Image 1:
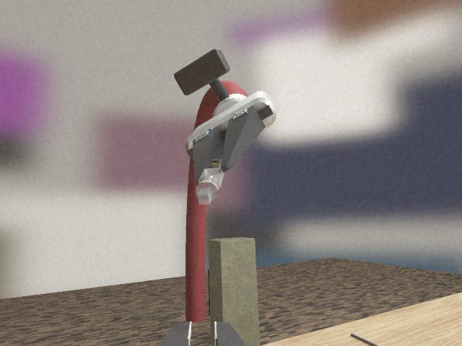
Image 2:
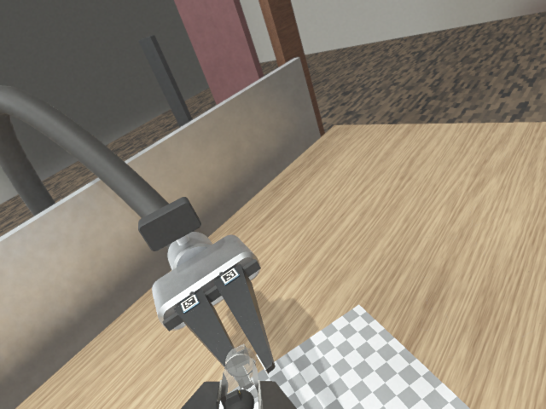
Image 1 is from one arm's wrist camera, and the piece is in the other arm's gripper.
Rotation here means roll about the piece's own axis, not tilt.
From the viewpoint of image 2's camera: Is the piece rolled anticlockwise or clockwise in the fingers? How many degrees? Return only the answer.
Anticlockwise, 25 degrees
